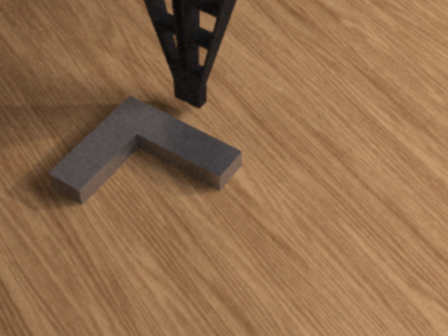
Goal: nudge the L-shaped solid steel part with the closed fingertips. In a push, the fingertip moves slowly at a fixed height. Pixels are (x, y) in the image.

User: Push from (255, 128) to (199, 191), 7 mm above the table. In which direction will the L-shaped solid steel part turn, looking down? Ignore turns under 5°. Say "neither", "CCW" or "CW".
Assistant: CW
